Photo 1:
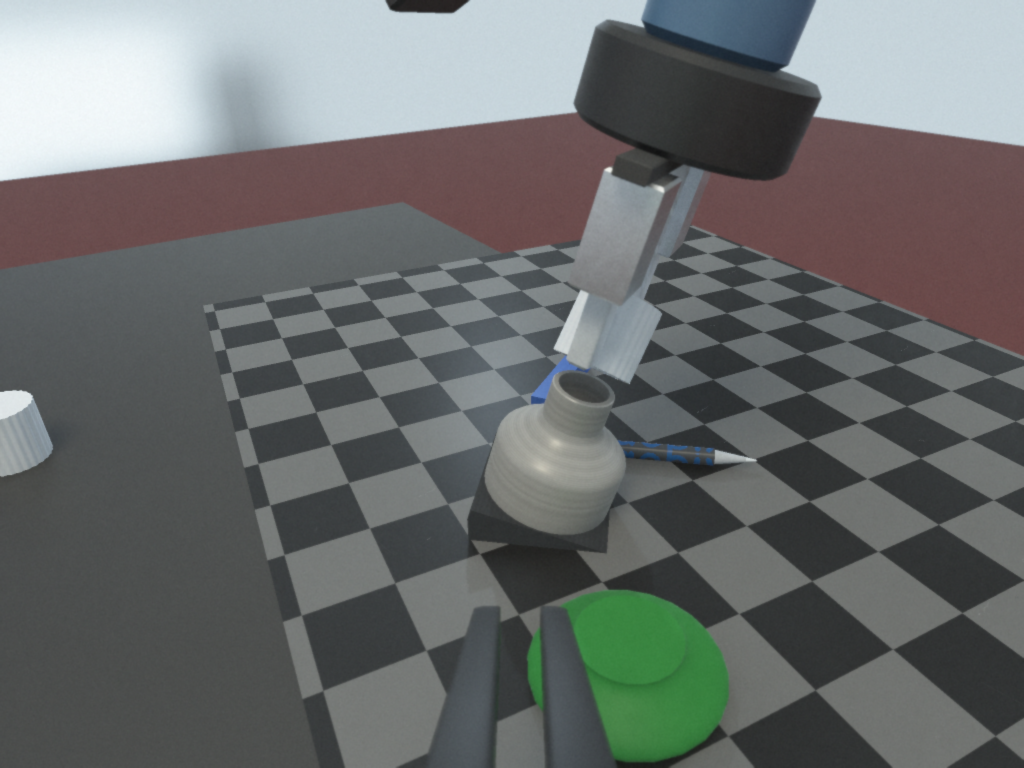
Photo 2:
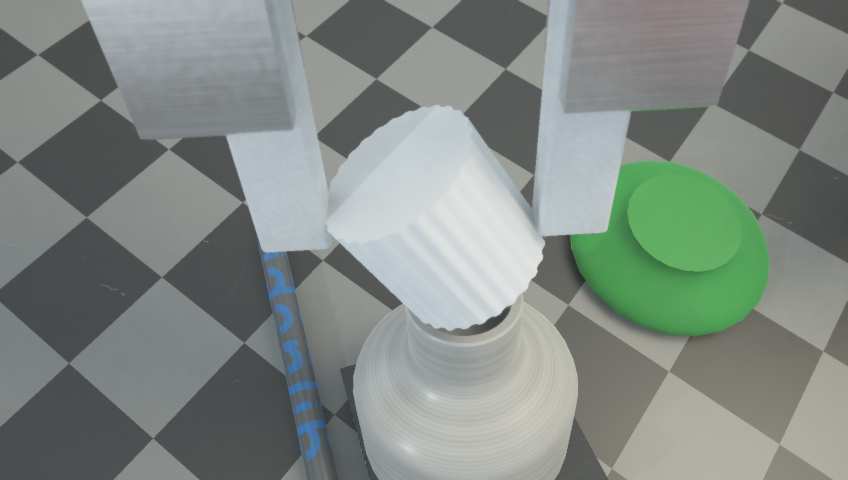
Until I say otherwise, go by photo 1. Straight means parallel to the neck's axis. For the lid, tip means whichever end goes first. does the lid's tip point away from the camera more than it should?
no

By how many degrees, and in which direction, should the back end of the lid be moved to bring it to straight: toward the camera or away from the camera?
29°, toward the camera

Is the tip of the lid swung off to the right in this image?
No.

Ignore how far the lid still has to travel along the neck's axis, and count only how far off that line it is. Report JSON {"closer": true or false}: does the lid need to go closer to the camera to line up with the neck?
{"closer": false}

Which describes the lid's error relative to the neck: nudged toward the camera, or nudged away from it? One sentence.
It's nudged toward the camera.
